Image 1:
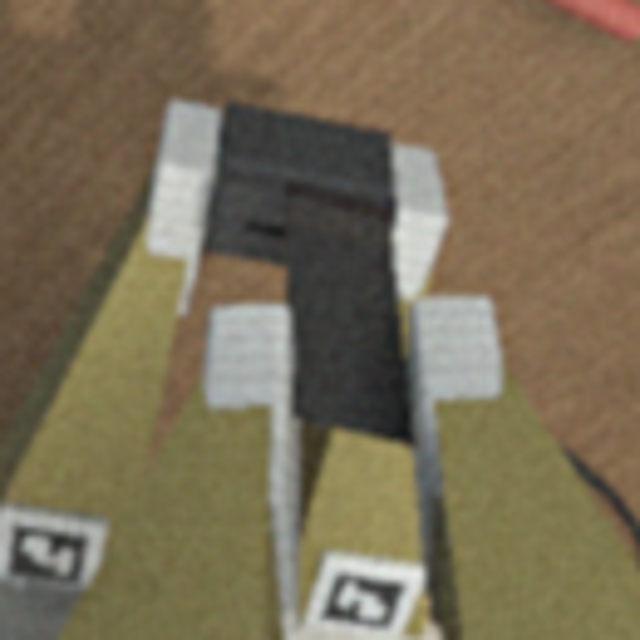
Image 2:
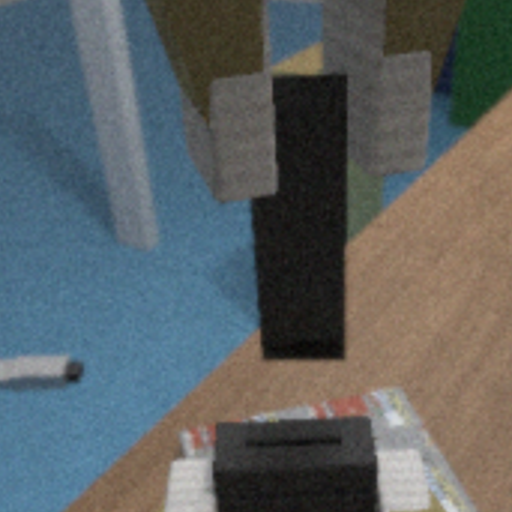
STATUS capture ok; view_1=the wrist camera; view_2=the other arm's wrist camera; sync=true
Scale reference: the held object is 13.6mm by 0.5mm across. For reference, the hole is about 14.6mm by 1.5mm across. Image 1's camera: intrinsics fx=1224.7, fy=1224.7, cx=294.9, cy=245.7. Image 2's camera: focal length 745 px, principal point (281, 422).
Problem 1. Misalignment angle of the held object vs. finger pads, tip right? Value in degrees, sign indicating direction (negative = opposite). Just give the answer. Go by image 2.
0
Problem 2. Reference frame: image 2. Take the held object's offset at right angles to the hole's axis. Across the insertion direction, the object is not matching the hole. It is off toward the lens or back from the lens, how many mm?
Back from the lens, 13 mm.
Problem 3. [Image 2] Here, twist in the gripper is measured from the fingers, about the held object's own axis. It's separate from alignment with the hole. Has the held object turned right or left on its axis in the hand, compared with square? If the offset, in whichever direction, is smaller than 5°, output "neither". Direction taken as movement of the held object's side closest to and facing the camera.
Left
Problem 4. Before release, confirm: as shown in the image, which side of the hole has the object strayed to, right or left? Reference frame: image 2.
Right
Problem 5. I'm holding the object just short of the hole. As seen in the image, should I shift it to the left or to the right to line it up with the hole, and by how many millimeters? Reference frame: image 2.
To the left, 2 mm
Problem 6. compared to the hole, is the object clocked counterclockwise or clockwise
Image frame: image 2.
clockwise
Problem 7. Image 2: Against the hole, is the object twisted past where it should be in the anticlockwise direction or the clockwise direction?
clockwise
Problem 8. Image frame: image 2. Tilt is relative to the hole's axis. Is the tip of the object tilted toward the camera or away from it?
toward
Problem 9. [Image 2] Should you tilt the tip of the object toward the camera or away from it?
away
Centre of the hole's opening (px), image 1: (299, 236)
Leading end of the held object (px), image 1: (339, 193)
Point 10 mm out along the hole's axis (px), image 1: (299, 283)
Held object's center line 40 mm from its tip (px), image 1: (350, 411)
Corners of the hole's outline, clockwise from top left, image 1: (247, 222), (353, 242), (350, 250), (245, 231)
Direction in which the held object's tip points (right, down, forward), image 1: [0.00, -0.57, 0.82]
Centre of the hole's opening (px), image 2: (293, 441)
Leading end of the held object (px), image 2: (304, 359)
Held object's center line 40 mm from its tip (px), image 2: (294, 99)
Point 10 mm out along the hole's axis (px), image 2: (291, 390)
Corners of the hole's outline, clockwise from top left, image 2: (247, 440), (340, 436), (341, 442), (246, 447)
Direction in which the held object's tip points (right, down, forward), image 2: [0.05, 0.79, 0.61]
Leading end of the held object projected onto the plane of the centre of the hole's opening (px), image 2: (305, 391)
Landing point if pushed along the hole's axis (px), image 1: (338, 164)
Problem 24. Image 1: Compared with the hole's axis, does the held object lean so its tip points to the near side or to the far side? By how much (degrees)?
Far side, 2°
